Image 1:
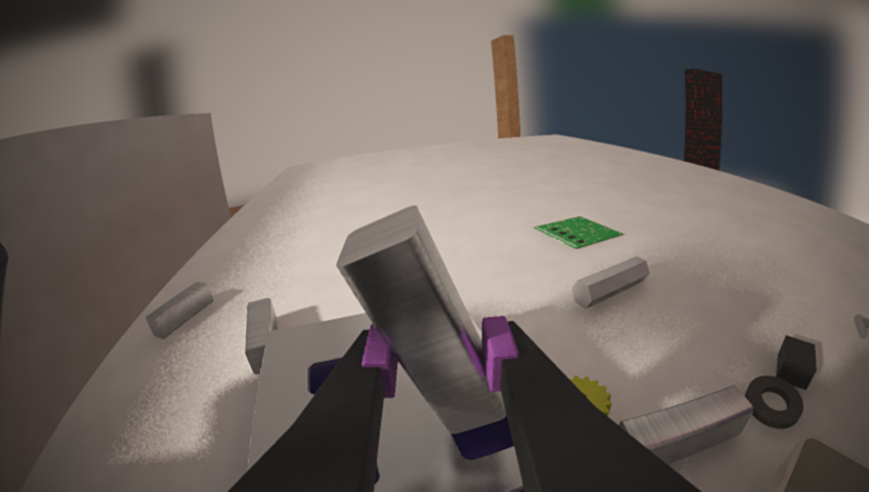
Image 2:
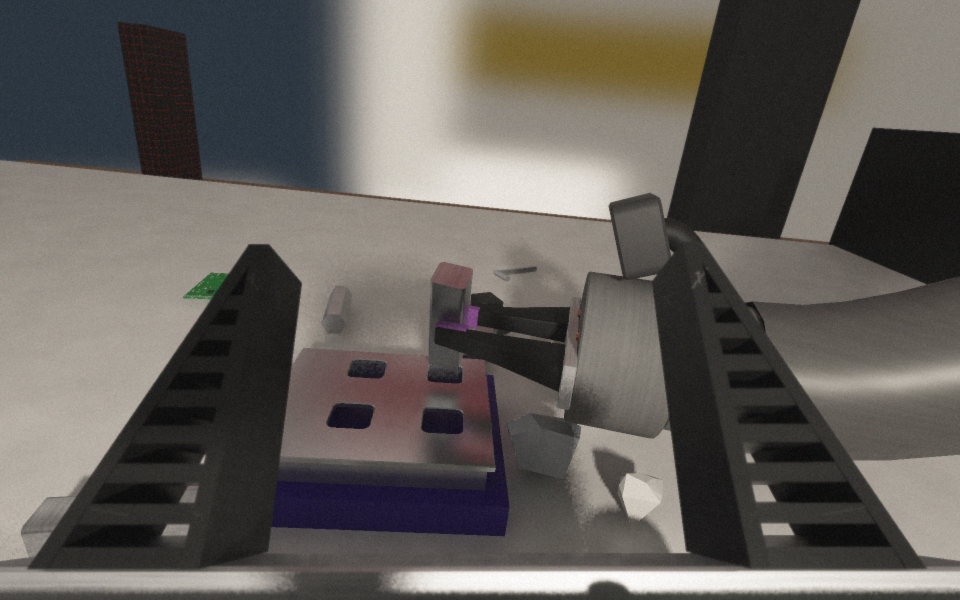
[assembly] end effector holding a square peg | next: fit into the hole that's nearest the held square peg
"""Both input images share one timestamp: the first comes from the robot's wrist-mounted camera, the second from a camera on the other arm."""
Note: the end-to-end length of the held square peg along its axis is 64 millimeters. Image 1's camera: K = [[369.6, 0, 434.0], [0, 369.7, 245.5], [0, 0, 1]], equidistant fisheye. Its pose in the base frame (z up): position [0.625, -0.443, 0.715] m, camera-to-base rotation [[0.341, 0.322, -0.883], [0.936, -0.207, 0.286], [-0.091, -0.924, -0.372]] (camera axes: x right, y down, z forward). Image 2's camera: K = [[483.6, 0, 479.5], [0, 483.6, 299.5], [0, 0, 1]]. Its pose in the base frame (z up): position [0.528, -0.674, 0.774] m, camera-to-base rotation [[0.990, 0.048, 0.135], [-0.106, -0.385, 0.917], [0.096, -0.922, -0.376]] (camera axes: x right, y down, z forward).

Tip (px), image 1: [474, 403]
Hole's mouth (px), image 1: [484, 428]
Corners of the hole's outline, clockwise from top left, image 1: [443, 415], [500, 398], [527, 440], [464, 461]
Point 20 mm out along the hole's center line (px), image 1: [483, 388]
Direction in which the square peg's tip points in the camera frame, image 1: [0.39, 0.82, 0.42]
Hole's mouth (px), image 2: [445, 373]
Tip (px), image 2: [446, 355]
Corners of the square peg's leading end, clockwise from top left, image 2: [436, 341], [465, 349], [456, 371], [426, 363]
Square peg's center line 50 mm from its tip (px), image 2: [450, 294]
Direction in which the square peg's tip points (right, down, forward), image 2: [-0.09, 0.75, 0.65]
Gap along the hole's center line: 14.1 mm
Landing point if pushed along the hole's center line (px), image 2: [444, 375]
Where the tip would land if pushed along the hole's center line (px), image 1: [475, 430]

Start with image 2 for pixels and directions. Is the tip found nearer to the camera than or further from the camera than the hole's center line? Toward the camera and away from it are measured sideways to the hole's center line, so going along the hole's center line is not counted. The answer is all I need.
Nearer

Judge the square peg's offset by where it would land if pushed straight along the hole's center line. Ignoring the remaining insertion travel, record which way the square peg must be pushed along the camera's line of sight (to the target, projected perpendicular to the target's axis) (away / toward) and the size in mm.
Away, 3.1 mm

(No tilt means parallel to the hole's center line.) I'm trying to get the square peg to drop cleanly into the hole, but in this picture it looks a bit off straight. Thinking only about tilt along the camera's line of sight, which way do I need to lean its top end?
Away from the camera

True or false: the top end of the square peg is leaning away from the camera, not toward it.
False

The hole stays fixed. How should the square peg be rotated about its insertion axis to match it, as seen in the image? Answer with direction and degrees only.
counterclockwise 15 degrees
